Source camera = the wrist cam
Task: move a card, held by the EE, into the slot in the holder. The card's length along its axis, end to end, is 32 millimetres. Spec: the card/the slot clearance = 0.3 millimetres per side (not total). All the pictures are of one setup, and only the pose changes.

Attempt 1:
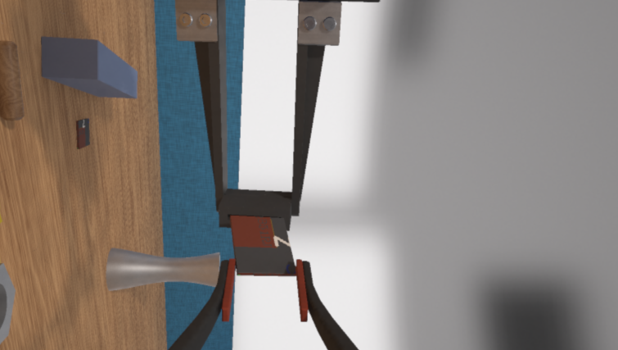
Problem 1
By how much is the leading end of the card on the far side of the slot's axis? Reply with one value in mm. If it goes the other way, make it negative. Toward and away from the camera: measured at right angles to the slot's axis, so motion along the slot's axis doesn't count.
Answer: -3.7
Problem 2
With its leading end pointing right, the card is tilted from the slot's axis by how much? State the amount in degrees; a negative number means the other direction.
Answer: -18.5
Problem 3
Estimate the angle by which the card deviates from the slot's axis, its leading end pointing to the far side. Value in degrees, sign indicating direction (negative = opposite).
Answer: -16.0
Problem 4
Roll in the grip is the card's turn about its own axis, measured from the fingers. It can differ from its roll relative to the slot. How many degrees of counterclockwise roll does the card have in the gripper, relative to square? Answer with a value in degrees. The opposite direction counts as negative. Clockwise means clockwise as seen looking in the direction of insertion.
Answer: -11.2
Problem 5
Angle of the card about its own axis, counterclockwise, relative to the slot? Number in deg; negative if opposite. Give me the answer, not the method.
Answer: -10.7
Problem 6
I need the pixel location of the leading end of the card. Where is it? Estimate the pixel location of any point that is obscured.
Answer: (257, 218)

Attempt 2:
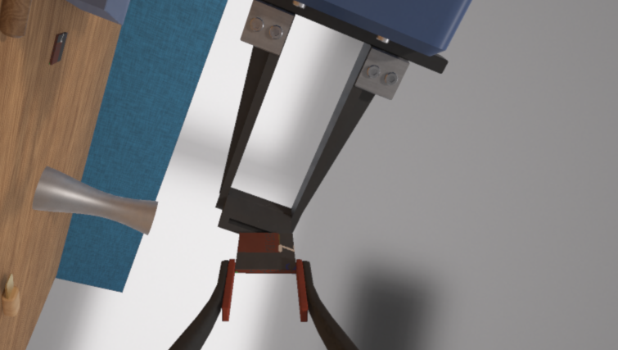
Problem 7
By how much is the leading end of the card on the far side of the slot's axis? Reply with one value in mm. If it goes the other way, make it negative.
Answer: -1.4
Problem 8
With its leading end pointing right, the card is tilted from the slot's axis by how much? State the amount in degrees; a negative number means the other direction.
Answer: -2.3
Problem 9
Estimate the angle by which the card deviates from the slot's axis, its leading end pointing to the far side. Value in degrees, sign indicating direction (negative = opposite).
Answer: 5.3
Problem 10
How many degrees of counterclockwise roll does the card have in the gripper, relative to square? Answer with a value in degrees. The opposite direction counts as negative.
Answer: 0.0
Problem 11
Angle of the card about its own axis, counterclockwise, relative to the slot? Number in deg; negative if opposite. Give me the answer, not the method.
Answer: 19.6
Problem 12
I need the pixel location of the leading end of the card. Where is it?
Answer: (266, 234)

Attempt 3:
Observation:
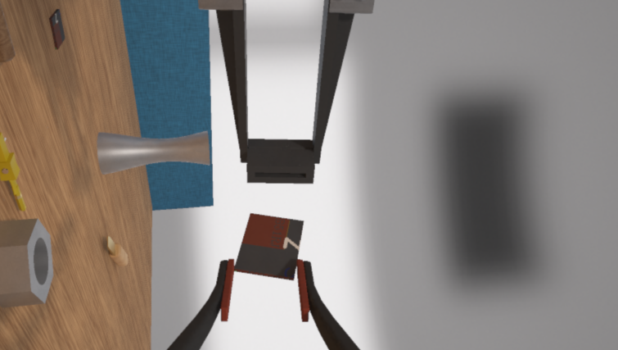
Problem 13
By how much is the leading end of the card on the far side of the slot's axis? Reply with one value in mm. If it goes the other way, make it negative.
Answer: 1.5
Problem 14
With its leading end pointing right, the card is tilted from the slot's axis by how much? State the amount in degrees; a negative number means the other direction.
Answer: 9.5
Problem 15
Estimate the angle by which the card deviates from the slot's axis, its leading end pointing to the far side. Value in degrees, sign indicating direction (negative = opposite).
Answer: 0.6
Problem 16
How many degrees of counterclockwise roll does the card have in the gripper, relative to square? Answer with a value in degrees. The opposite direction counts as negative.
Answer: -1.2
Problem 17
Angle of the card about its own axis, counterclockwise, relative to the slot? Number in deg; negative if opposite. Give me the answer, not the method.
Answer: -1.2
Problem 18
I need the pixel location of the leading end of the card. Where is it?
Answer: (276, 218)

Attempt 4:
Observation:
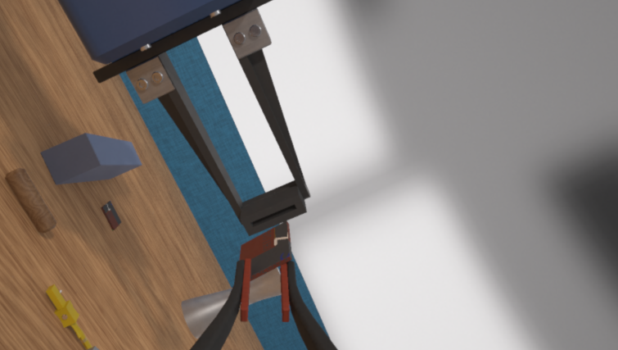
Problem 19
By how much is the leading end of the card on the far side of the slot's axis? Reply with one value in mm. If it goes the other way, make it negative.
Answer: -3.8
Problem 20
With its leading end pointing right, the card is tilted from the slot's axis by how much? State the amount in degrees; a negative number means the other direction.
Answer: 0.0
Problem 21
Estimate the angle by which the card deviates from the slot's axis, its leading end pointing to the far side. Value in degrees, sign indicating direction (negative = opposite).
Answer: 0.0
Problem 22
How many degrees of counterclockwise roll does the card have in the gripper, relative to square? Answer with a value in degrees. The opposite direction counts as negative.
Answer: 31.7
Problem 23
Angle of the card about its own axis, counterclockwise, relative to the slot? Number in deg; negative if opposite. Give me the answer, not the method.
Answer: 6.3
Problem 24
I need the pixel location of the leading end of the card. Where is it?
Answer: (264, 234)

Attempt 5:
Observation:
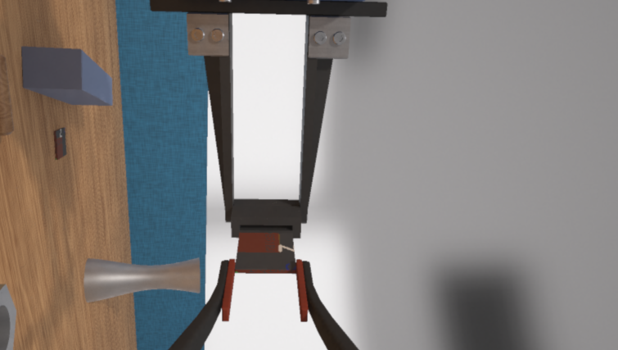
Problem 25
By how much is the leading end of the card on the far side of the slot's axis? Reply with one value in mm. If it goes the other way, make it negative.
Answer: 0.0
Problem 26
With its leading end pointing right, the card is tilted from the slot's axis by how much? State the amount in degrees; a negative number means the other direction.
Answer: 0.0
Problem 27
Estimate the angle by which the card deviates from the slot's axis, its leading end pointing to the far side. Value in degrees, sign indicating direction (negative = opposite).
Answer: 0.0
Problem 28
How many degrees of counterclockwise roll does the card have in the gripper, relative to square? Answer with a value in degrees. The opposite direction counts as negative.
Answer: 0.0
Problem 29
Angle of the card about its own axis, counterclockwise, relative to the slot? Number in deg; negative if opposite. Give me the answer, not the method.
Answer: 0.0
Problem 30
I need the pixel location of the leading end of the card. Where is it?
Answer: (266, 234)

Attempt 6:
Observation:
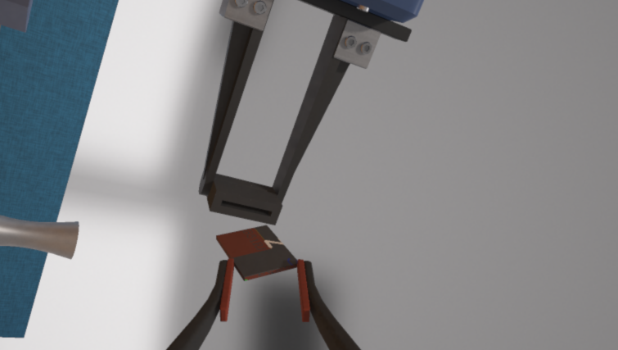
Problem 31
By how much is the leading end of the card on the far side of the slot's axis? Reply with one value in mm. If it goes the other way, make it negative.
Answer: 3.7
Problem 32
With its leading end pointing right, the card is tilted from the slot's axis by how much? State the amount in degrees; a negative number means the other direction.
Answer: -11.4
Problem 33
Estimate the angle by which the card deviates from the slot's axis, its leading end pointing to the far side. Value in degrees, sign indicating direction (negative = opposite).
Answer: -6.8
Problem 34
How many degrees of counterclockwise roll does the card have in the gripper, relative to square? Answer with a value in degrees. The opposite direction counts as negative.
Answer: -1.4
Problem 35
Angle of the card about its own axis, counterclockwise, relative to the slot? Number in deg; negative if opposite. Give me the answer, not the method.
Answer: 18.4
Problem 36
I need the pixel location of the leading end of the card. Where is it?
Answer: (241, 231)

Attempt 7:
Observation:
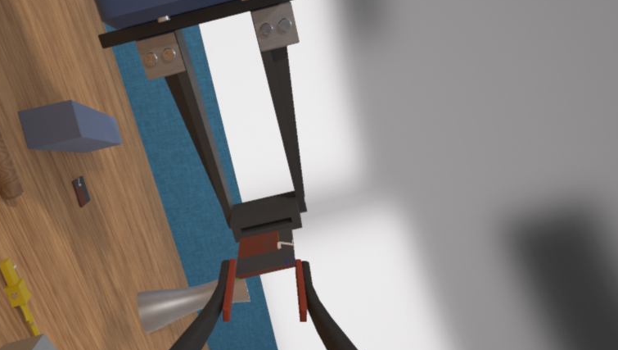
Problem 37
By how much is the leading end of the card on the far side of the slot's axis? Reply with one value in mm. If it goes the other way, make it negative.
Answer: 0.0
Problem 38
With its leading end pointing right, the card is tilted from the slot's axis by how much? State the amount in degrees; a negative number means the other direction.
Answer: 0.0
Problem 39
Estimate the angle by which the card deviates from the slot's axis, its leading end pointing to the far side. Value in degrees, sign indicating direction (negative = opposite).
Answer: 0.2
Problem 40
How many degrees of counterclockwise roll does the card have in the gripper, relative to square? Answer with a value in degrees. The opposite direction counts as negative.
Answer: 14.9
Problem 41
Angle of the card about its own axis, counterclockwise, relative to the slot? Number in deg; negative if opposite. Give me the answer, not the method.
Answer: 0.0
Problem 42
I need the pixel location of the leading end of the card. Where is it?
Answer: (266, 235)

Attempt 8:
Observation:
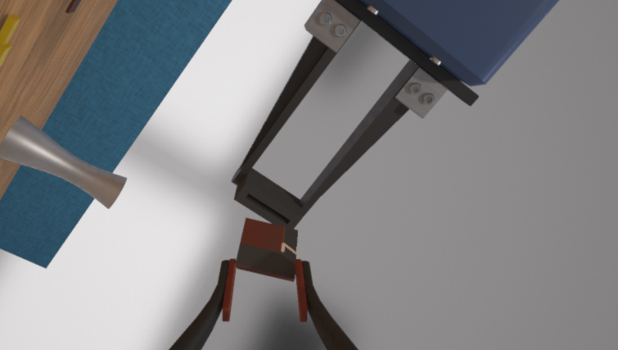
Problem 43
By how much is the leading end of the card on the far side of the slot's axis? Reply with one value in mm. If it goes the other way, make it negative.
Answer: -0.7
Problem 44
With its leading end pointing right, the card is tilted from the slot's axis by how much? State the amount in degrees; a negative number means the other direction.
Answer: 3.2
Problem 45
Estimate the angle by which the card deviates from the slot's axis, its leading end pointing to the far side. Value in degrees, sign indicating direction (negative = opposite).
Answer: -8.6
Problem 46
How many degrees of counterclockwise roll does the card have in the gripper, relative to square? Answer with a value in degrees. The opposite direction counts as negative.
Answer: -12.4
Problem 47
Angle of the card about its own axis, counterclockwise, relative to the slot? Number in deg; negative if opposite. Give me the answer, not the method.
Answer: 21.1
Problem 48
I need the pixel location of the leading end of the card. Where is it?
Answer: (271, 225)
